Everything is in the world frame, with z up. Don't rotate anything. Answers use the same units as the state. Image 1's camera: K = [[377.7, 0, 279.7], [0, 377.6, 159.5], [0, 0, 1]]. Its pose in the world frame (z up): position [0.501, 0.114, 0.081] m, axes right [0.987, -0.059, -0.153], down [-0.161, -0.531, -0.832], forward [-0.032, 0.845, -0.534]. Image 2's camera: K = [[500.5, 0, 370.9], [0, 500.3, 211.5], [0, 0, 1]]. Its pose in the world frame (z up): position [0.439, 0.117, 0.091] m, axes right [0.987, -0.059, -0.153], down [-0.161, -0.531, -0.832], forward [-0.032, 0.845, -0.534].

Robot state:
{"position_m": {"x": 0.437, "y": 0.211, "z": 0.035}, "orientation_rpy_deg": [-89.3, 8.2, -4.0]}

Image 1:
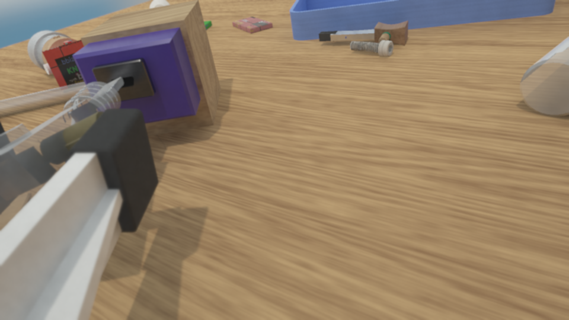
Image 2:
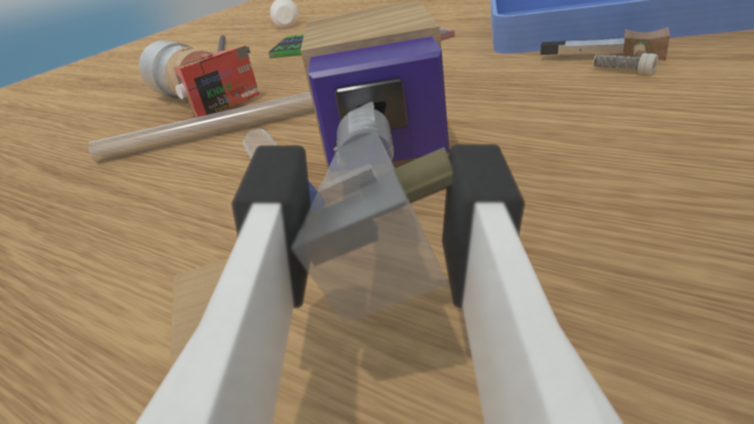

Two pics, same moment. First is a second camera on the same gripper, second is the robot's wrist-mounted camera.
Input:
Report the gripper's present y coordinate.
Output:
0.211
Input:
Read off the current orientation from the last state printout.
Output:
[-89.3, 8.2, -4.0]
